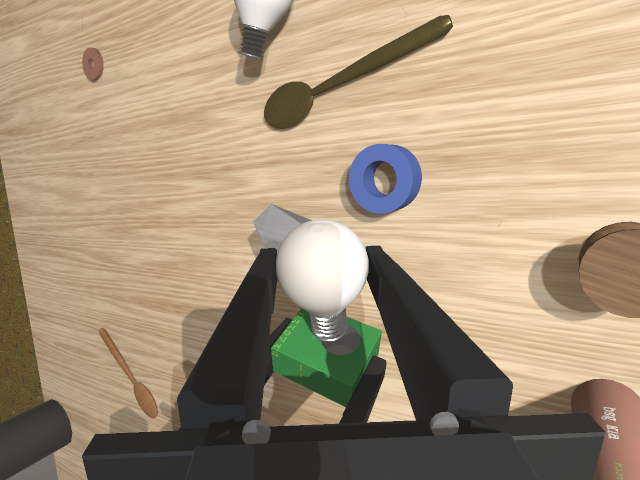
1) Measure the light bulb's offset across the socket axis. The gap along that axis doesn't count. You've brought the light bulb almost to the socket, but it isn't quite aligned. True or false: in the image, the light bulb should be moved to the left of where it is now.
False

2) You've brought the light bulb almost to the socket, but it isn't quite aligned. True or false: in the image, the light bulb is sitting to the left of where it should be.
True

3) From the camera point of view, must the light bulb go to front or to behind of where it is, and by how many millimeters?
To front, 3.4 mm

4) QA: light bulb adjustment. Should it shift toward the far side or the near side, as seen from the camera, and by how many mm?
Near side, 3.4 mm

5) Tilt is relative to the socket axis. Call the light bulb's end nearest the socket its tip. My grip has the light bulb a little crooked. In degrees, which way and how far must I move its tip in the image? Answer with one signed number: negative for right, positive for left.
6°
